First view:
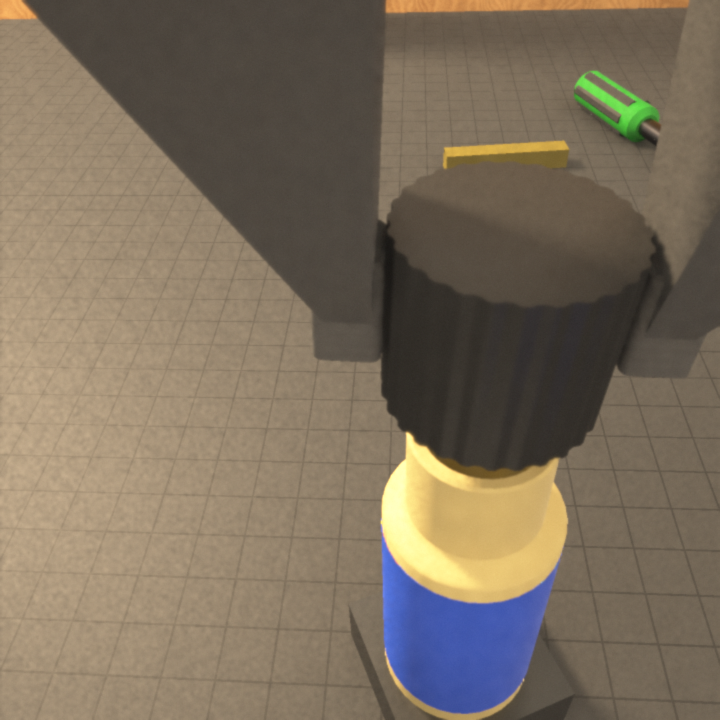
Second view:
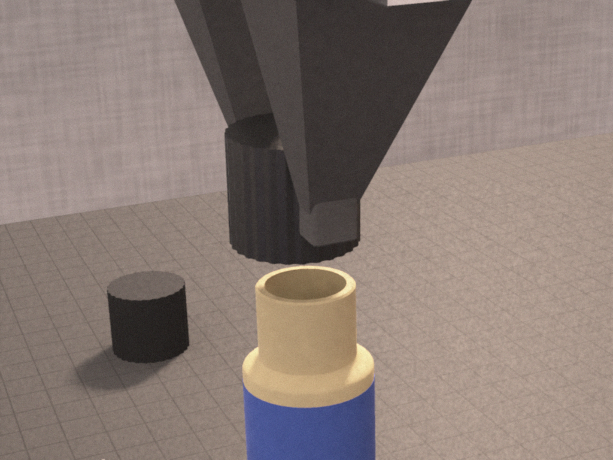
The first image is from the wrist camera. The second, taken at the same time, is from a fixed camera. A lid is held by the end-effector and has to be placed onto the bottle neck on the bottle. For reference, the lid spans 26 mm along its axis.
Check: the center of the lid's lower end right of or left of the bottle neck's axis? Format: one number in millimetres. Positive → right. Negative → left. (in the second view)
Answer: -2.0

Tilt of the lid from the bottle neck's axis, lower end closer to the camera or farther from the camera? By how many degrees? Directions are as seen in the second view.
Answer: Farther, 2 degrees

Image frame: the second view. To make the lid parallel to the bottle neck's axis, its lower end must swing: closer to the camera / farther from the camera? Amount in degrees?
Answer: Closer, 2 degrees
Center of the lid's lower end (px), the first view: [488, 385]
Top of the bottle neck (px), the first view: [483, 428]
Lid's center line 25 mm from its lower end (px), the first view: [517, 229]
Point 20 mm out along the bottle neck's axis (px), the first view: [496, 326]
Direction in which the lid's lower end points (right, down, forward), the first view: [-0.01, 0.73, 0.69]
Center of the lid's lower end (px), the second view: [295, 238]
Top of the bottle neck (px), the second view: [305, 283]
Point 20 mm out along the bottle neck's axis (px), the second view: [302, 200]
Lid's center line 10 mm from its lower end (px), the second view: [294, 197]
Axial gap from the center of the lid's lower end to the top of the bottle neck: 11.1 mm
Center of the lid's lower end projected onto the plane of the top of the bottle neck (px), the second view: [296, 284]
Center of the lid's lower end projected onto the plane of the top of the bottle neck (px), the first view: [481, 438]
